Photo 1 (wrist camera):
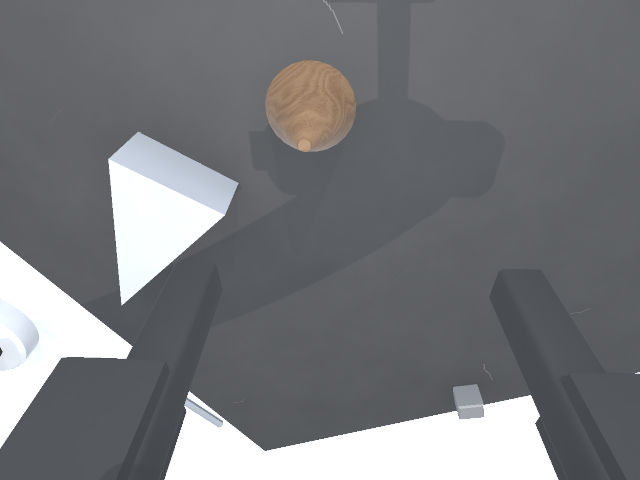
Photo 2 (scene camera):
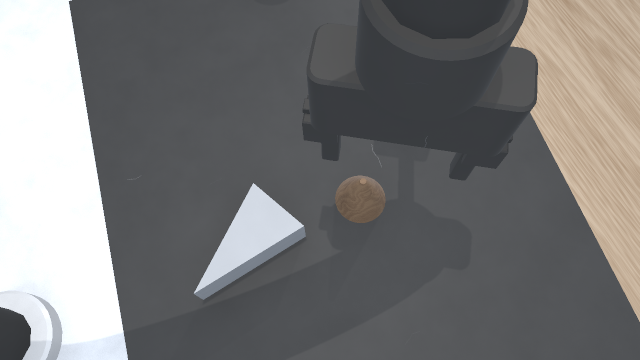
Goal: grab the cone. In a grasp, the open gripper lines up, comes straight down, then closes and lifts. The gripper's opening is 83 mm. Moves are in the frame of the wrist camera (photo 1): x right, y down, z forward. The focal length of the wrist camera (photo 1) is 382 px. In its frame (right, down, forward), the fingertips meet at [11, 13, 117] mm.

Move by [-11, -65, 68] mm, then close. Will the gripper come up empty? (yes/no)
no

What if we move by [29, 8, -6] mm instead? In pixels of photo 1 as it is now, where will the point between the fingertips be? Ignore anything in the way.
[458, 310]

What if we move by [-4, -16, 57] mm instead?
[334, 232]

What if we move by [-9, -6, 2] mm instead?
[325, 261]

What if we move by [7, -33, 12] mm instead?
[373, 180]
